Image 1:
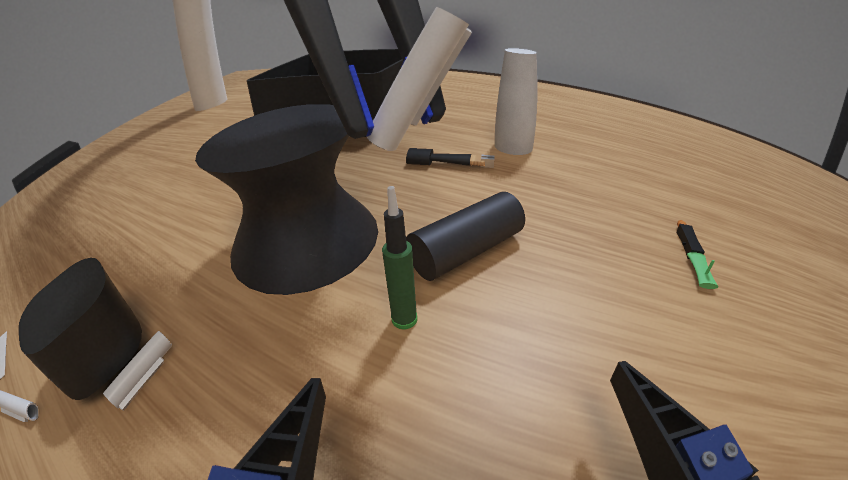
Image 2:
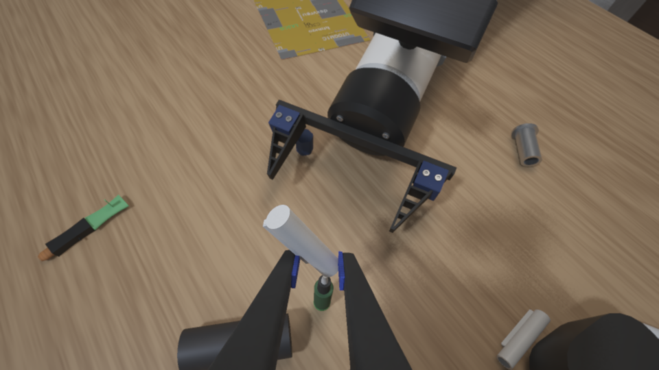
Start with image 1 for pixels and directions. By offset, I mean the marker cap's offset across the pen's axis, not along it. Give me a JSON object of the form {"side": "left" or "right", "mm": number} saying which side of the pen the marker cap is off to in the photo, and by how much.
{"side": "left", "mm": 1.7}

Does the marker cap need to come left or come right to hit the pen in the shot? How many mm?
Right, 1.7 mm

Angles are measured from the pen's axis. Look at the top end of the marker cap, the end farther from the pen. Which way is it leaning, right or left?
Right

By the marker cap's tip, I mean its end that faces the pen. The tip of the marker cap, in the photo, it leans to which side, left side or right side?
left
